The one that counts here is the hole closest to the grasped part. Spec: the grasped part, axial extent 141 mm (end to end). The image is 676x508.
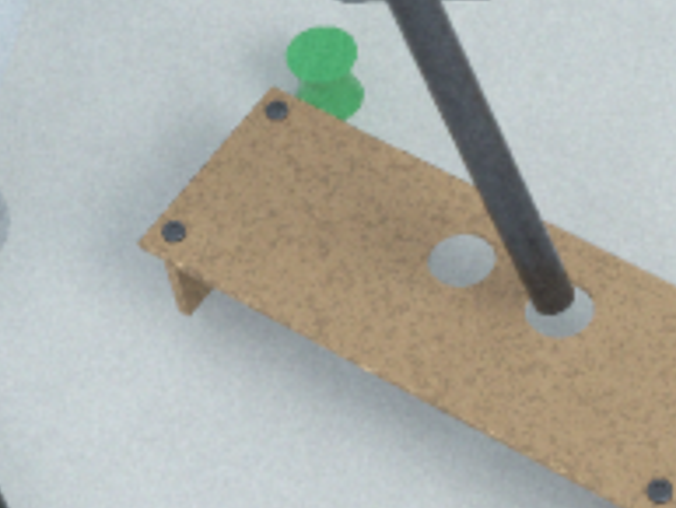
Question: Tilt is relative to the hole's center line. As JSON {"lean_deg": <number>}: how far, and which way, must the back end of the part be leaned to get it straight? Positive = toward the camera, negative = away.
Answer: {"lean_deg": 6.0}
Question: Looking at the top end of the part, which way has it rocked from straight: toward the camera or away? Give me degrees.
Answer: Away from the camera, 6.0°
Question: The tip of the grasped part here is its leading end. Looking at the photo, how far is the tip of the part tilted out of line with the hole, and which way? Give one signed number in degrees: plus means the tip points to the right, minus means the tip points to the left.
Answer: 13.7°
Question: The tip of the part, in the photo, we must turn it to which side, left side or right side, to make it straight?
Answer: left
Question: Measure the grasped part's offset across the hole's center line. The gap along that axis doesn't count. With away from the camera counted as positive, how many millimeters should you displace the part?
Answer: 4 mm
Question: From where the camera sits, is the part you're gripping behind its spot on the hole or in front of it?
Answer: In front
